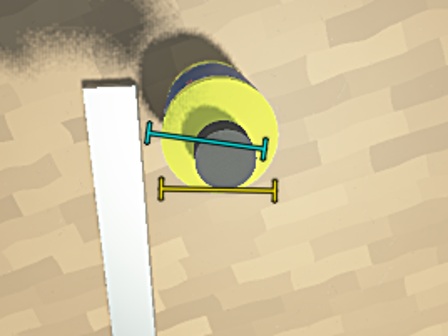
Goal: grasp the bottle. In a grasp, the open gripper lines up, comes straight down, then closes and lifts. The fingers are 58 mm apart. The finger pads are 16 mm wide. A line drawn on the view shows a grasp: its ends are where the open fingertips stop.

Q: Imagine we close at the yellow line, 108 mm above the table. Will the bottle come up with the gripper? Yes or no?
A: No
